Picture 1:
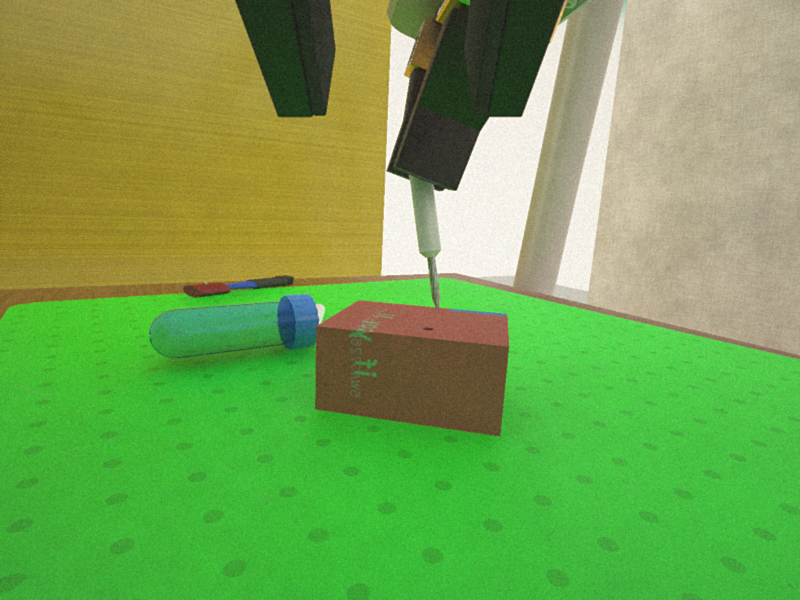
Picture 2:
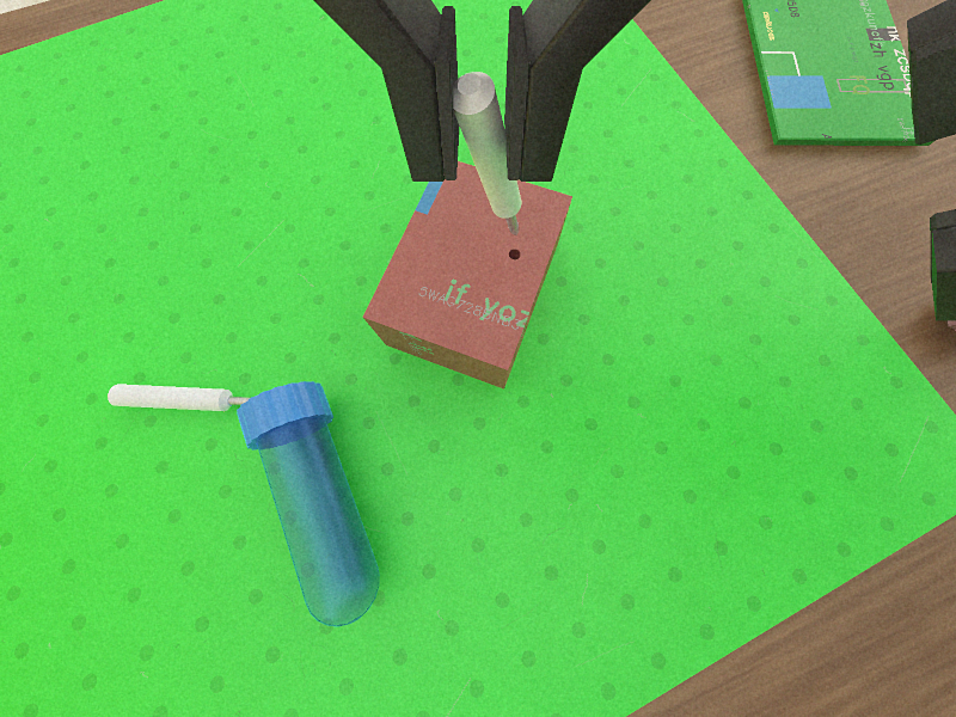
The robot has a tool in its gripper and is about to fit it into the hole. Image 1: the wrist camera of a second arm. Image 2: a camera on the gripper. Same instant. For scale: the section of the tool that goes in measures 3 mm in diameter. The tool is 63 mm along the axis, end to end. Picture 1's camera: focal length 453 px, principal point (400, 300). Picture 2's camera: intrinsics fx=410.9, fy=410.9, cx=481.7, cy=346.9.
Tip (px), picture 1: (437, 311)
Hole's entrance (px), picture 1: (428, 329)
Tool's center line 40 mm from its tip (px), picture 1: (423, 195)
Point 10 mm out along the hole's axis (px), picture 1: (429, 301)
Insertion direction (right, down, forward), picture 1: [-0.05, 0.98, 0.20]
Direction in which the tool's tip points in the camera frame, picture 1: [0.13, 0.99, 0.03]
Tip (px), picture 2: (516, 235)
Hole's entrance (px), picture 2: (514, 254)
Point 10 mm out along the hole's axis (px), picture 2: (516, 237)
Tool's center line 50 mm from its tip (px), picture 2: (484, 133)
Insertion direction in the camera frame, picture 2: [0.01, 0.28, 0.96]
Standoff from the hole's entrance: 7 mm
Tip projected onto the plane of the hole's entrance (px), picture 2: (514, 246)
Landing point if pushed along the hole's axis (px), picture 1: (436, 329)

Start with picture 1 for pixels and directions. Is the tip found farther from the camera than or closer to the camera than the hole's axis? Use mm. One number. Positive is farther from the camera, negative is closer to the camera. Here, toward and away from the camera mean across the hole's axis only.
1

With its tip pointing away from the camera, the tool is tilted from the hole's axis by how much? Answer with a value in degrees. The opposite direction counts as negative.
-9

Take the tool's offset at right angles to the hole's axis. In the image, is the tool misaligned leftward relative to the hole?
No

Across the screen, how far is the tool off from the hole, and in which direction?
3 mm to the right

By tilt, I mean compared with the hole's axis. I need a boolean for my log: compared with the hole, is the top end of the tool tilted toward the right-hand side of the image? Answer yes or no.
no

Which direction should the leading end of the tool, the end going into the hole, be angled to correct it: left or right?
left

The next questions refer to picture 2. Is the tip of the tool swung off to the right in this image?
Yes.
